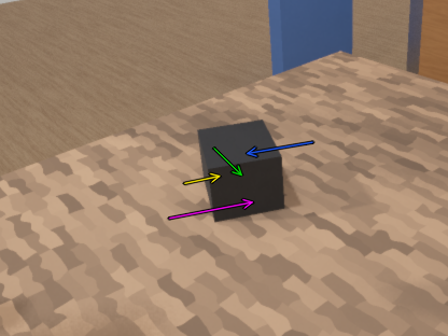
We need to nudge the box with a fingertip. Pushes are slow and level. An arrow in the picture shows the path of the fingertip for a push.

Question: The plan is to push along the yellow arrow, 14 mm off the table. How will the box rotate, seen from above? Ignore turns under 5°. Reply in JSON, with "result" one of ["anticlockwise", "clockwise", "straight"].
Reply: {"result": "clockwise"}
